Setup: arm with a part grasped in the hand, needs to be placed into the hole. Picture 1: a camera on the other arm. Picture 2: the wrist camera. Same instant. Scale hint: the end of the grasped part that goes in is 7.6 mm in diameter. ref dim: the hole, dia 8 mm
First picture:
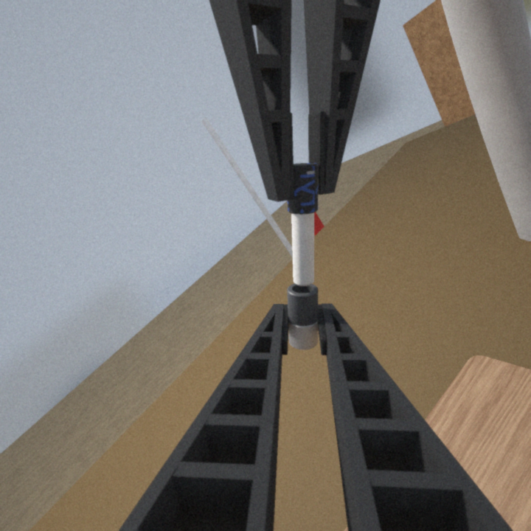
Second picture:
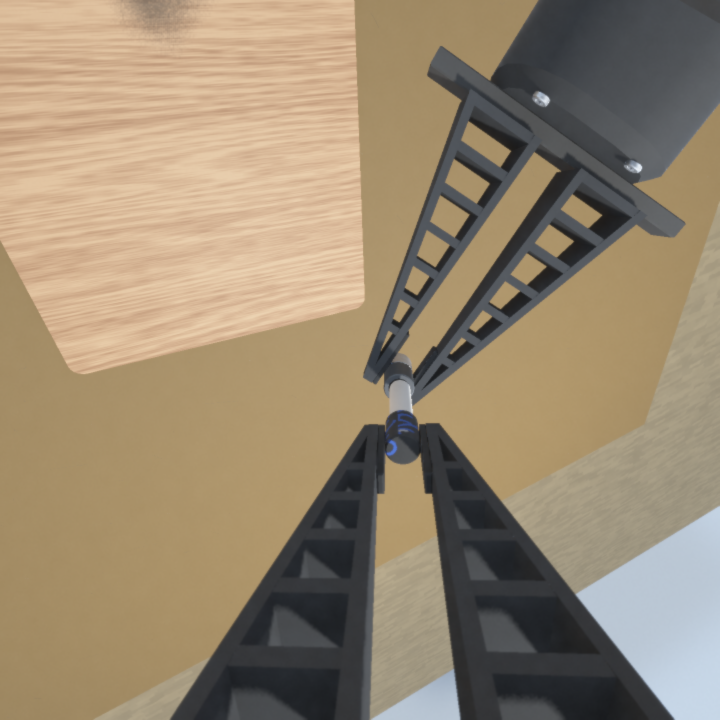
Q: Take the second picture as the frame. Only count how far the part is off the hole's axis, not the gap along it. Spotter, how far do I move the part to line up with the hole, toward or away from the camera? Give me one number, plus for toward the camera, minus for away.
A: -1.2 mm
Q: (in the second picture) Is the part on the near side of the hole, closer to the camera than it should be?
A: Yes
